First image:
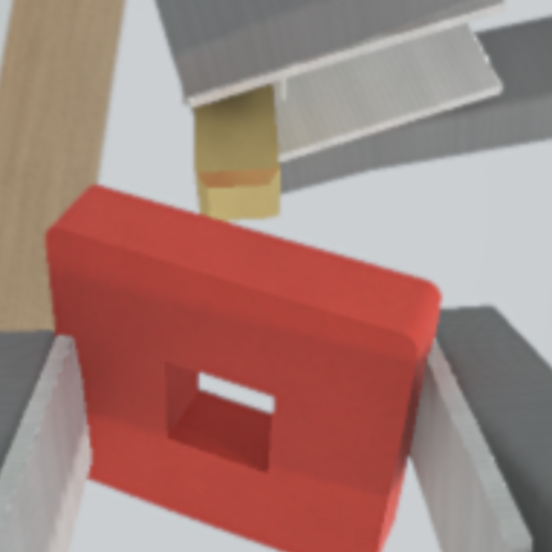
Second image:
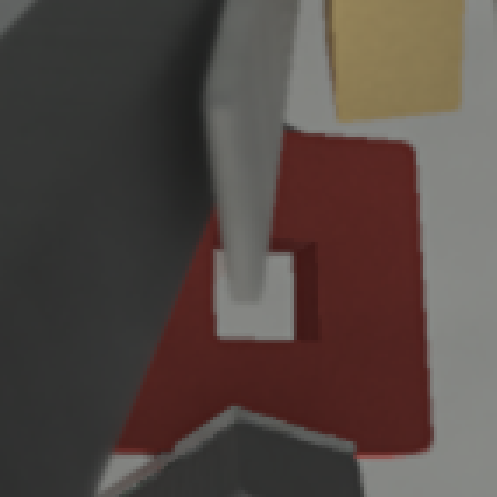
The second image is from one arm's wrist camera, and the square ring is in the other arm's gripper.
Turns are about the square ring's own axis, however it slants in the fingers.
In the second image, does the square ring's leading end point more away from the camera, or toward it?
Toward
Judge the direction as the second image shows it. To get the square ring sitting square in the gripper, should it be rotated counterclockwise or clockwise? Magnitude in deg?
Clockwise, 5 degrees
